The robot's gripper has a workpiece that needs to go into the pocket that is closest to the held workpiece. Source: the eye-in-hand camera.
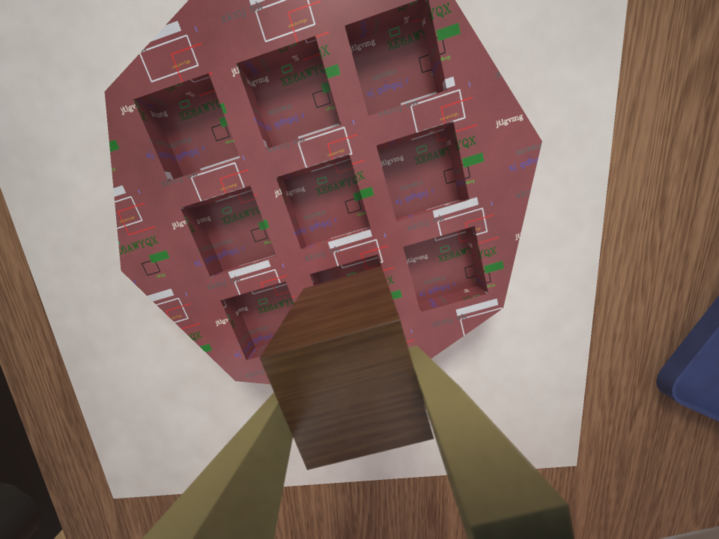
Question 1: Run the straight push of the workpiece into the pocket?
Yes. It's lined up and straight, so guide it straight in.
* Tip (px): (353, 313)
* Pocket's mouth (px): (354, 296)
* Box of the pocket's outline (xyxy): [309, 254, 396, 336]
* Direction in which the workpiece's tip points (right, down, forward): [0.00, -0.24, 0.97]
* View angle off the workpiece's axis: 23 deg
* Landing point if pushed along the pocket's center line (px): (354, 296)
